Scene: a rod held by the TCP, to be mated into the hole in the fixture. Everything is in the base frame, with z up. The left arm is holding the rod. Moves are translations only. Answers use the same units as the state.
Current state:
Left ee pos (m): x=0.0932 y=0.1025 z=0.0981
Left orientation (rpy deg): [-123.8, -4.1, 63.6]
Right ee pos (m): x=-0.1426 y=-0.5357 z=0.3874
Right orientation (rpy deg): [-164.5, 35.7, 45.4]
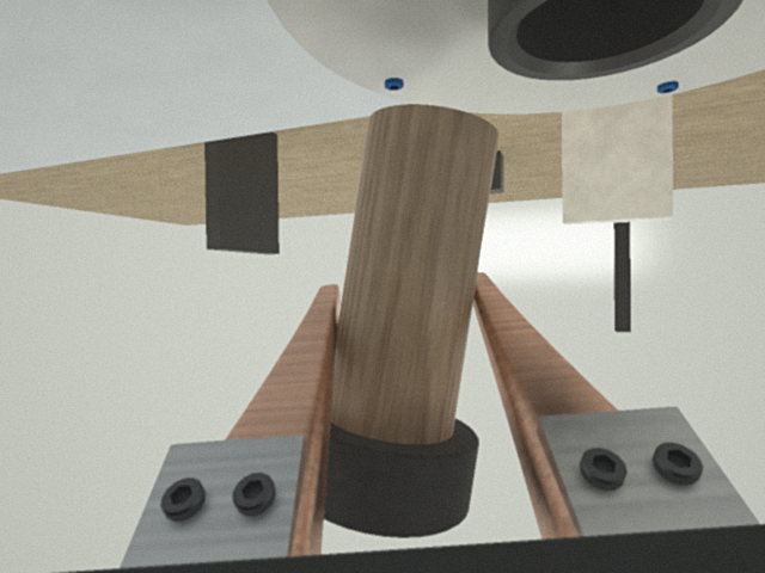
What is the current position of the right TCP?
x=-0.1426 y=-0.5357 z=0.3874
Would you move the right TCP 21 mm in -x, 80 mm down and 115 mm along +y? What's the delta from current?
x=-0.0210 y=0.1150 z=-0.0800
